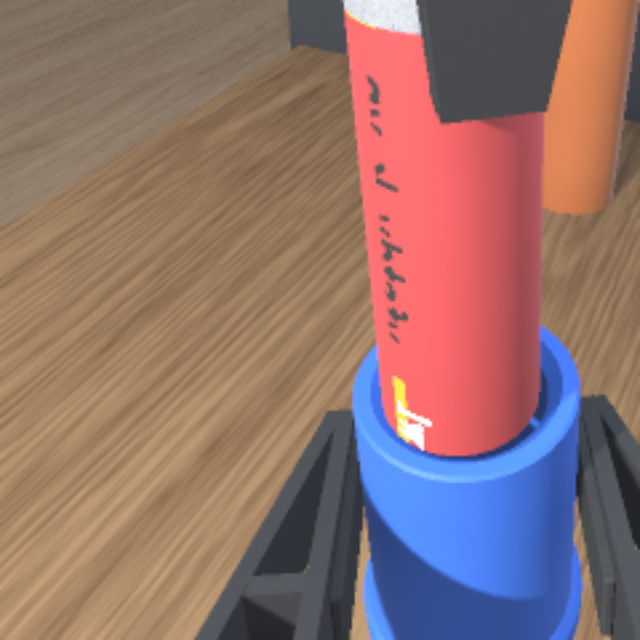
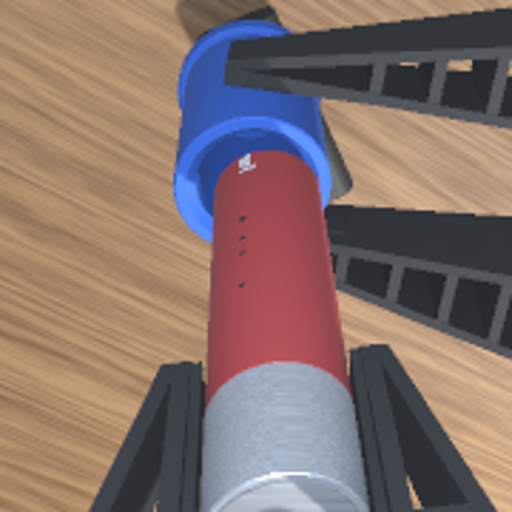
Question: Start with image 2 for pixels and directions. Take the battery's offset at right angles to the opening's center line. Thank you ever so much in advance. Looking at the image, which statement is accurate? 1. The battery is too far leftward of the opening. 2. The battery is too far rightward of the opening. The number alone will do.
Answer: 2
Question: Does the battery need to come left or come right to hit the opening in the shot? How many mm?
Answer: Left, 2 mm
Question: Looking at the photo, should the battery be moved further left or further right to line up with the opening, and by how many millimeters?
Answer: Further left, 2 mm
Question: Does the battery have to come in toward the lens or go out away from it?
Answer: in
